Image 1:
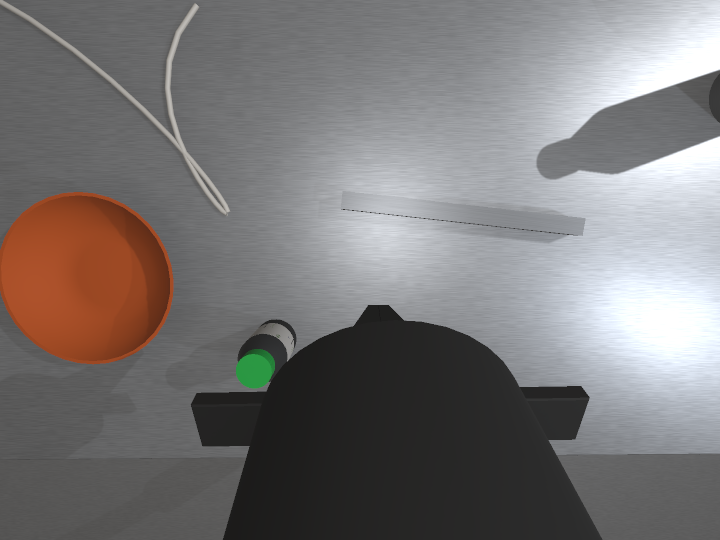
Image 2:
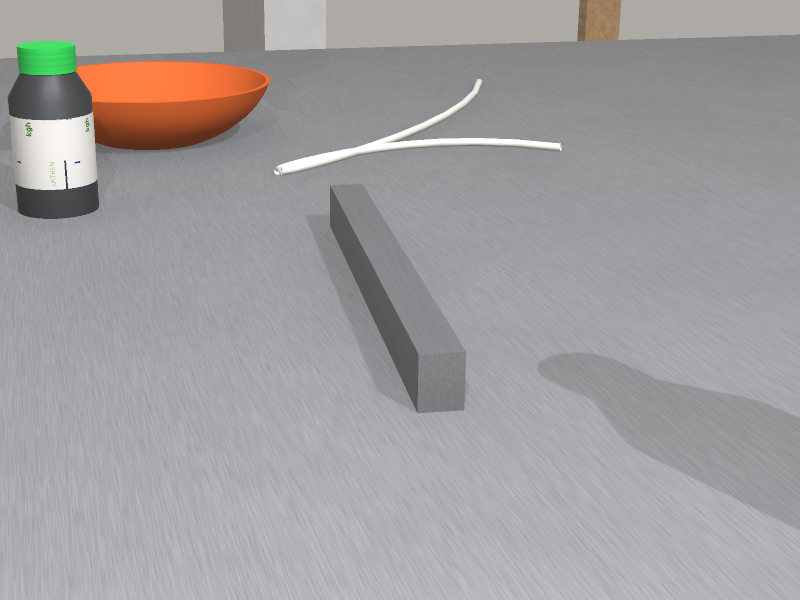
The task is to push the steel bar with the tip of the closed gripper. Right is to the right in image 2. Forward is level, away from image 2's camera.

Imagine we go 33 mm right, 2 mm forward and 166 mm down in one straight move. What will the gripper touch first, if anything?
Nothing
